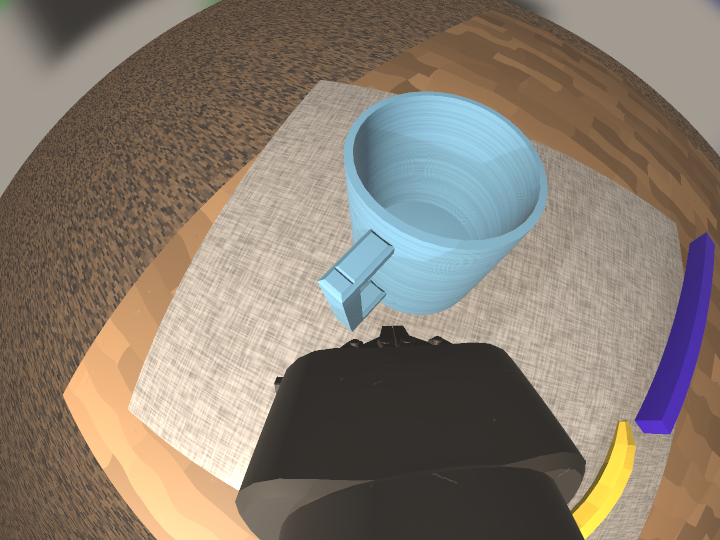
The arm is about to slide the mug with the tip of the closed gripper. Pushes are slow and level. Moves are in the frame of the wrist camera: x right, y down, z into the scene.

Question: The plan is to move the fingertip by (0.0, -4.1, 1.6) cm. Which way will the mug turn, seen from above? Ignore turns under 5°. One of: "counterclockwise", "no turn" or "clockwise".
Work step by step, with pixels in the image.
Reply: The push goes from (392, 339) to (390, 267).
In the image, it goes mostly up.
The center of mass is at (422, 229). Projected to the push's height, it's at (415, 251).
The push's line passes left of the center of mass.
Pushing up, left of the center of mass, turns it clockwise.
Answer: clockwise

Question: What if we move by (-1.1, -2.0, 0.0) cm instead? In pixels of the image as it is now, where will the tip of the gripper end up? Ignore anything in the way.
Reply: (373, 304)

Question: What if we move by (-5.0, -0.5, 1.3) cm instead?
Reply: (308, 326)
